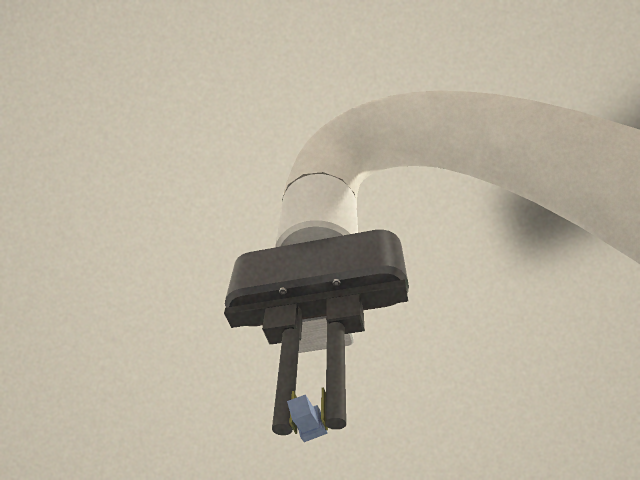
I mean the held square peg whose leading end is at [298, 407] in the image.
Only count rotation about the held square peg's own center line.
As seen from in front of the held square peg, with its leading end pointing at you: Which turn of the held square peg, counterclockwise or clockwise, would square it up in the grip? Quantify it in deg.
15 degrees clockwise

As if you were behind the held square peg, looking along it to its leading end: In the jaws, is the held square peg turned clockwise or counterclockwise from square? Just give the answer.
Clockwise

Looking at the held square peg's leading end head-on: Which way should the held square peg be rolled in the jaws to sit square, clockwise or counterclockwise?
Clockwise

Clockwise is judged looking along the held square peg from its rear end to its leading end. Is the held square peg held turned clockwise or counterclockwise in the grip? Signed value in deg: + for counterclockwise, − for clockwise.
-15
